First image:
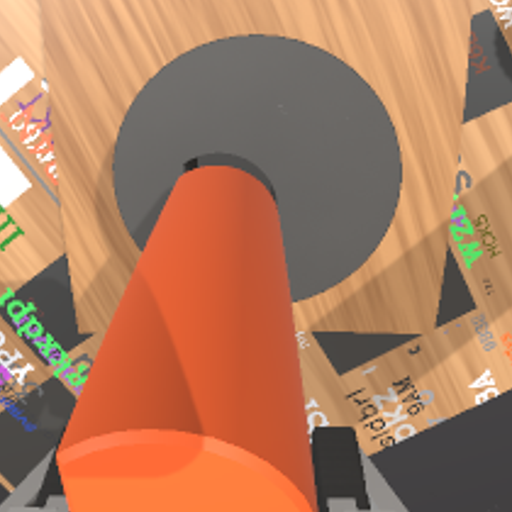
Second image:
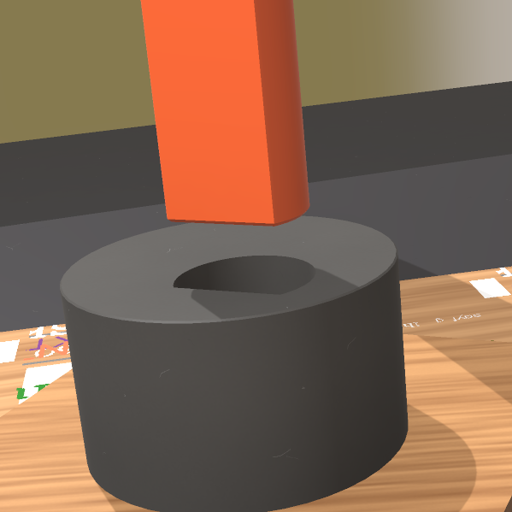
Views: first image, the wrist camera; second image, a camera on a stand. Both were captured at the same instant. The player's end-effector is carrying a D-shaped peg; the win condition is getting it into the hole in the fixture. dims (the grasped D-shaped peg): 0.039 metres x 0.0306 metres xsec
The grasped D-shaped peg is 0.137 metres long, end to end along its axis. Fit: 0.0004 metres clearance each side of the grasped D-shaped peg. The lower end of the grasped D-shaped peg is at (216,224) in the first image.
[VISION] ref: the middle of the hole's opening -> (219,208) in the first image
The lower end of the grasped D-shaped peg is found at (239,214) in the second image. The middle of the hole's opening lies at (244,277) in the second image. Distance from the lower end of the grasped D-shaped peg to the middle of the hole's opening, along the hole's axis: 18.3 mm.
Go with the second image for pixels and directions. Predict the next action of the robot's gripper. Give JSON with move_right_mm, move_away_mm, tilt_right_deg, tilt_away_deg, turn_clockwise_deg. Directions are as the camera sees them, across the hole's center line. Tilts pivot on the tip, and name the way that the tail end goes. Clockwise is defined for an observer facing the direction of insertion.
{"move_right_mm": -0.3, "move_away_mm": -0.2, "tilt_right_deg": 0, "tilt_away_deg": 0, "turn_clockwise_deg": 0}
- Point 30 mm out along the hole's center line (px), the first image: (213,235)
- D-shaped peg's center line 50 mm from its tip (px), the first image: (206,284)
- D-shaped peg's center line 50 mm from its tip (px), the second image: (220,29)
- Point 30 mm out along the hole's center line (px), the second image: (233,172)
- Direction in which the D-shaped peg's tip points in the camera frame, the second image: [0.06, 0.95, 0.30]
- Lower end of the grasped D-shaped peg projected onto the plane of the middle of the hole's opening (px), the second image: (245,277)
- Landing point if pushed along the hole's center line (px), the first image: (219,209)
